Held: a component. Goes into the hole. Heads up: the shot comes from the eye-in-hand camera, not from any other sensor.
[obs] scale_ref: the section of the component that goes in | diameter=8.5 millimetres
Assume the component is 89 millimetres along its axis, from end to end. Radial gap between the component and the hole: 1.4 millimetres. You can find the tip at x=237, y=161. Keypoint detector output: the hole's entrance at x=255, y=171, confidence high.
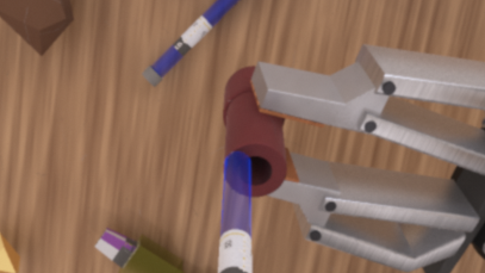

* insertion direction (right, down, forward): [0.01, -0.57, 0.82]
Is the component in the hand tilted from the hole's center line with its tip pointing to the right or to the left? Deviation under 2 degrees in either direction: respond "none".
none
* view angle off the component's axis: 29 degrees
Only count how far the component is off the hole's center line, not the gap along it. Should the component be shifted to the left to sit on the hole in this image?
No
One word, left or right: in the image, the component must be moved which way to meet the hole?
right
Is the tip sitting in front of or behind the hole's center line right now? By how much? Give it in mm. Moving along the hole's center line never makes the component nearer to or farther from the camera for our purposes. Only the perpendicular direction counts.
3.6 mm in front
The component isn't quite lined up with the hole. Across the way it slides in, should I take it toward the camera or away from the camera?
away
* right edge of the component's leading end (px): x=249, y=161
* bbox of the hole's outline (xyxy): [238, 156, 272, 185]
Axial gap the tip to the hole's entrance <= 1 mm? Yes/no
yes
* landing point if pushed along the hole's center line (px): x=237, y=161
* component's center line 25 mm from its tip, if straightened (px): x=236, y=203
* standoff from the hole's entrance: 0.2 mm
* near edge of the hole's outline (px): x=255, y=156
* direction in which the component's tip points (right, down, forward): [0.01, -0.57, 0.82]
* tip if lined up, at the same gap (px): x=255, y=171
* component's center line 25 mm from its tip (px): x=236, y=203
